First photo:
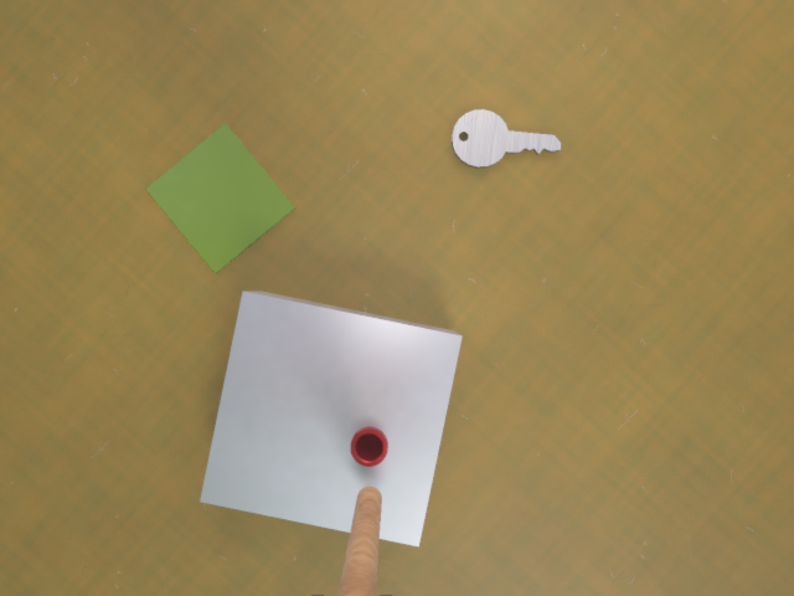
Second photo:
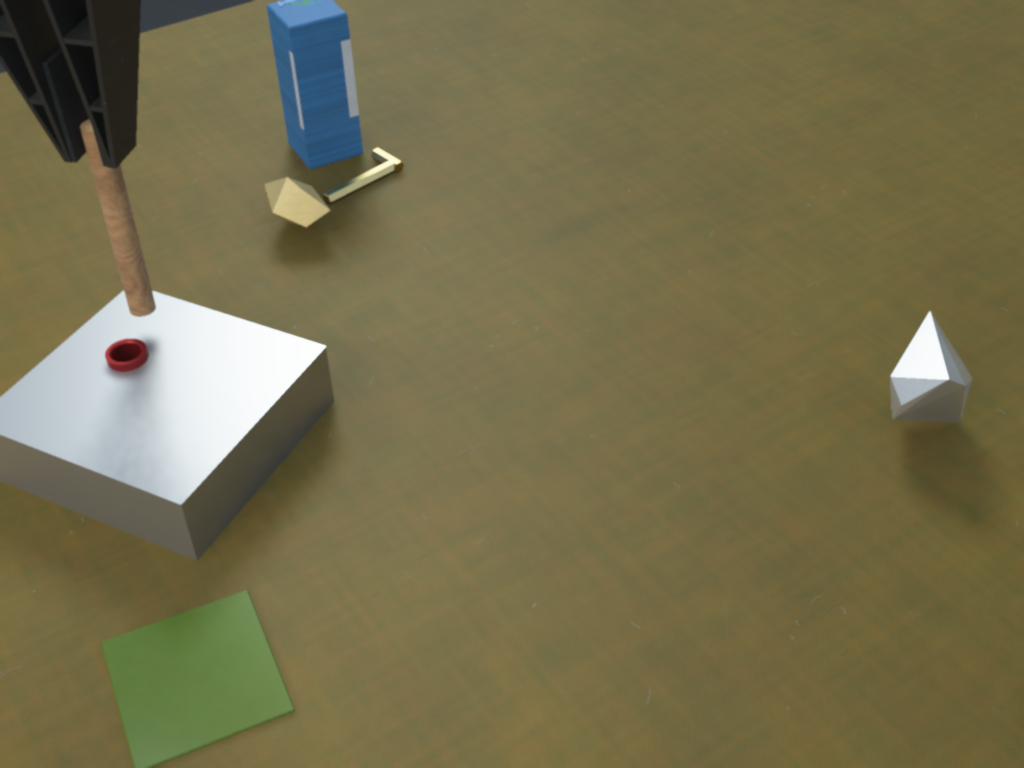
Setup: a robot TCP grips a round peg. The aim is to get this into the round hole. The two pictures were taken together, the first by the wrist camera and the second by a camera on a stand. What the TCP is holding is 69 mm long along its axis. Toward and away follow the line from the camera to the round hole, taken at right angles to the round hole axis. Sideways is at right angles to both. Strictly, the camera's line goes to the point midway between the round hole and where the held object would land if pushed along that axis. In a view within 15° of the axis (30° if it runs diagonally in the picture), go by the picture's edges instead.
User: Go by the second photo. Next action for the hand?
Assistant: Shift the round peg 9.0 mm left and 12.9 mm to the near side. Then guide it straight in.
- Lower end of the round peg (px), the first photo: (369, 498)
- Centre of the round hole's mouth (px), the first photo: (369, 447)
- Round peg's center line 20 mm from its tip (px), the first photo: (365, 530)
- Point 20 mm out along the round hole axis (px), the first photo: (365, 469)
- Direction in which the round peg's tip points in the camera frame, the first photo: [0.00, -0.03, 1.00]
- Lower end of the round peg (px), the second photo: (142, 308)
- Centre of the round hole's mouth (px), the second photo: (125, 351)
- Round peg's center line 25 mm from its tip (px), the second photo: (126, 246)
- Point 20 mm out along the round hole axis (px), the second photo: (111, 303)
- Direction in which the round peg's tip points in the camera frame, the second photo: [0.01, 0.76, 0.65]
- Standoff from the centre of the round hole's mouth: 5.5 mm
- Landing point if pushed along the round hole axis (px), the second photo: (146, 321)
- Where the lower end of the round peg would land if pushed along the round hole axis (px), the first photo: (370, 491)
